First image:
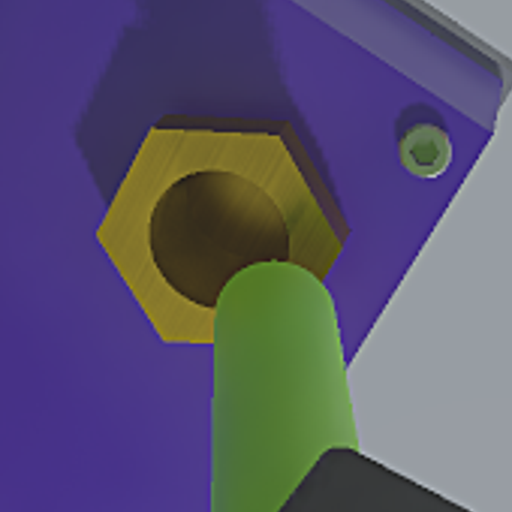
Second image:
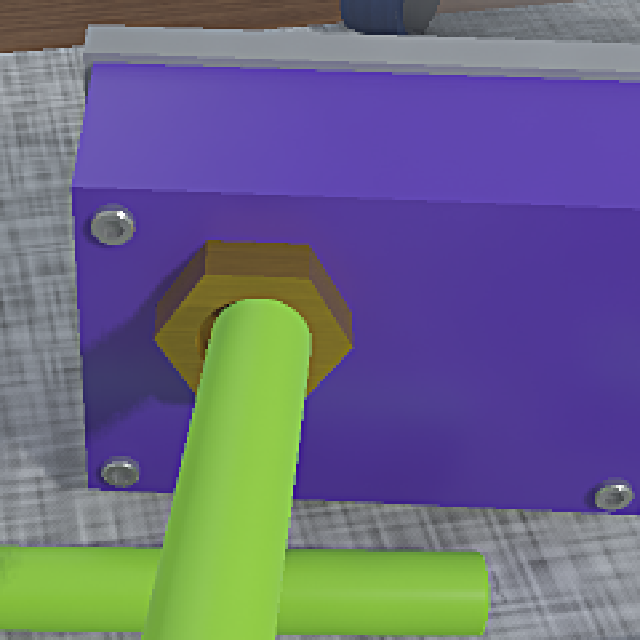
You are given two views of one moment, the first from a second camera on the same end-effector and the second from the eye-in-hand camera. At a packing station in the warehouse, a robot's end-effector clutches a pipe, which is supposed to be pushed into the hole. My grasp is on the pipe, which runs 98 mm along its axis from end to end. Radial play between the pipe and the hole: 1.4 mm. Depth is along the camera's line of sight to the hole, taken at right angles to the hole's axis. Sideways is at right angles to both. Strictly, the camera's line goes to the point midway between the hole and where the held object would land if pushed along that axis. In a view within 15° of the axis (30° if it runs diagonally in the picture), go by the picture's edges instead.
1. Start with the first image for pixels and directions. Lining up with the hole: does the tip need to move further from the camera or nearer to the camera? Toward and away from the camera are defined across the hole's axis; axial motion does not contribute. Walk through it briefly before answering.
The first image: tip at (275, 320), hole at (219, 241)
The second image: tip at (260, 341), hole at (253, 343)
Let g be the gap along the axis, d the offset away from the first image's camera, and s the offset to the right in the first image
s ≈ 9.3 mm
In the first image it looks 3.3 mm out along the axis: 0.33 g + 0.94 d - 0.07 s = 3.3
In the second image it looks -0.3 mm out along the axis: 0.67 g + 0.02 d - 0.74 s = -0.3
Solving: g = 9.8 mm, d = 0.8 mm
Answer: Nearer

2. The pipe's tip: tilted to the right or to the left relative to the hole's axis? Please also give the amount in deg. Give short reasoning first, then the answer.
Tip at (275, 320)
30 mm back along its center line: (284, 427)
If it were straight, that would be at (223, 425)
The difference has a component of 53.0 px to the right
At about 11.13 px/mm, that's 53.0 / 11.13 = 4.8 mm
Its rear end leans asin(4.8 / 30) = 9° that way, so its tip points to the left
Answer: 9° left

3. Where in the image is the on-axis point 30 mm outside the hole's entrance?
(159, 329)

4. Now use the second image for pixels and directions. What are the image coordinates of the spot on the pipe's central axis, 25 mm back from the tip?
(240, 459)

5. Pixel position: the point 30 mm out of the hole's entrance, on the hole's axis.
(248, 507)

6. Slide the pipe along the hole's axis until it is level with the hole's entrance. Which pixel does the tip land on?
(262, 291)

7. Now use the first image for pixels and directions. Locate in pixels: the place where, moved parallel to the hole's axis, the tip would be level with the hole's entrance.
(289, 292)

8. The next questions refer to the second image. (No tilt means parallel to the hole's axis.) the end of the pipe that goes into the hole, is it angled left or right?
right

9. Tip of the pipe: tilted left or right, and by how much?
Right by 5°
